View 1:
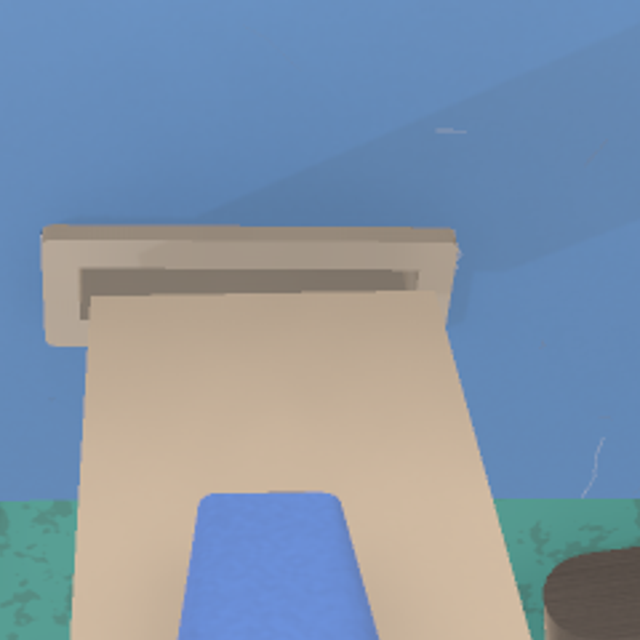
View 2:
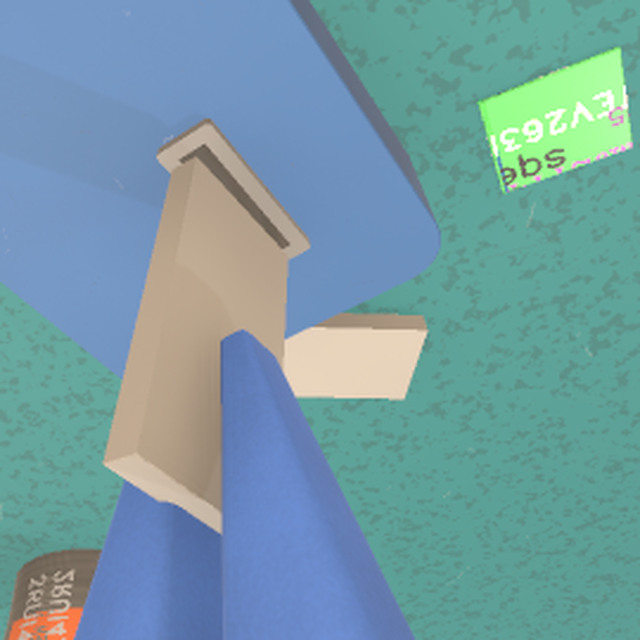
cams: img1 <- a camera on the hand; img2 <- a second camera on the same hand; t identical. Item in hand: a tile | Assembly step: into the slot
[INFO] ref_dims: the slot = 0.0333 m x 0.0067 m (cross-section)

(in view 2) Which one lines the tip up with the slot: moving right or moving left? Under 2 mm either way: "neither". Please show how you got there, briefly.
Tip at (232, 214), slot at (237, 204)
Gap along the axis ≈ 4.3 mm
Pushed straight in, it lands at (232, 202)
Its miss has a component of 5.1 px left
Scale that way ≈ 4.61 px/mm
Offset = 5.1 / 4.61 = 1.1 mm
So: neither

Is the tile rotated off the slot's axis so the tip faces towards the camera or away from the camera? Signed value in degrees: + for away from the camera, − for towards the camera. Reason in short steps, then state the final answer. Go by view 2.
Tip at (232, 214)
50 mm back along its center line: (206, 421)
If it were straight, that would be at (243, 406)
The difference has a component of 15.6 px away from the camera
At about 3.88 px/mm, that's 15.6 / 3.88 = 4.0 mm
Its tail end leans asin(4.0 / 50) = 5° that way, so its tip points towards the camera
So: -5

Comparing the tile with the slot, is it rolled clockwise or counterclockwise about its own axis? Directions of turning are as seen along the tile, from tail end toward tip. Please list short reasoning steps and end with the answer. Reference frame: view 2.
Across its tip, its midline runs from (221, 220) to (245, 208)
Matched to the slot, that would run from (220, 219) to (245, 208)
So it's rolled about 2° counterclockwise
So: Counterclockwise

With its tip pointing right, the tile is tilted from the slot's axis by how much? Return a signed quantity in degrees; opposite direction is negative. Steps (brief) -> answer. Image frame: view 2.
Tip at (232, 214)
50 mm back along its center line: (206, 421)
If it were straight, that would be at (243, 406)
The difference has a component of 39.2 px left
At about 6.25 px/mm, that's 39.2 / 6.25 = 6.3 mm
Its tail end leans asin(6.3 / 50) = 7° that way, so its tip points right
So: 7
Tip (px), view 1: (263, 320)
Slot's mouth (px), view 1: (248, 295)
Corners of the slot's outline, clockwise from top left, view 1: (78, 268), (419, 270), (411, 321), (79, 320)
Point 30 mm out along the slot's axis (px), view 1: (265, 526)
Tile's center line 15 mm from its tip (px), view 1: (272, 412)
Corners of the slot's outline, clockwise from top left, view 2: (178, 159), (204, 143), (291, 244), (266, 258)
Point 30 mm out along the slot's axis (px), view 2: (243, 301)
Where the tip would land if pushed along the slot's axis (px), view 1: (260, 290)

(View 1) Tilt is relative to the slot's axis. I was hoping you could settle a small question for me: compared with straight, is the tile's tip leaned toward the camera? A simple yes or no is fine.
No
